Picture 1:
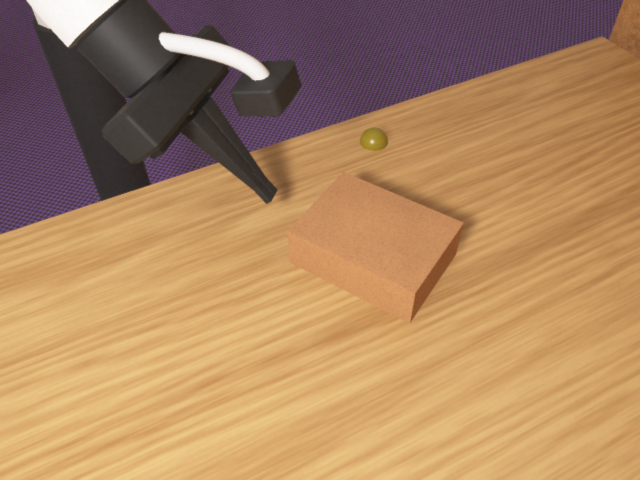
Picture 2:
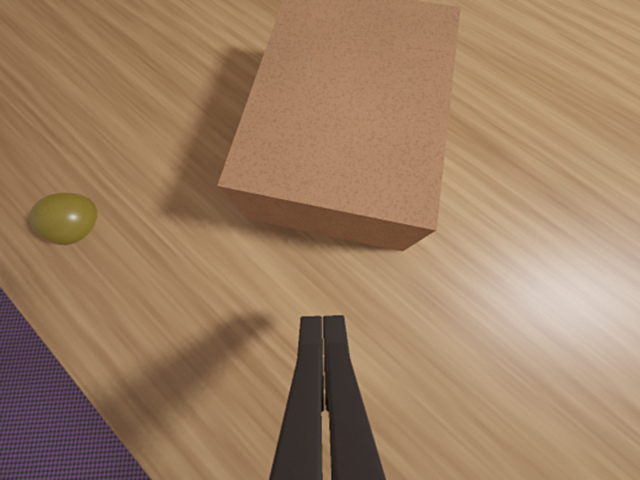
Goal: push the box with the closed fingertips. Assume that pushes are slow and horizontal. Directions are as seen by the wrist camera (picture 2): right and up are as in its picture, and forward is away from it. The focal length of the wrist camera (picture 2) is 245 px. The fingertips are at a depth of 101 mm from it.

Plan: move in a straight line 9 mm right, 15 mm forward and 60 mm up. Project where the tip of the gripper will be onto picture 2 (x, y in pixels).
(340, 182)

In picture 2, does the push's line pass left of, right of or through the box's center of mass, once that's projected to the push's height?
Through it

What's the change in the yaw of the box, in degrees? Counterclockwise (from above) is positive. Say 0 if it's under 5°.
0
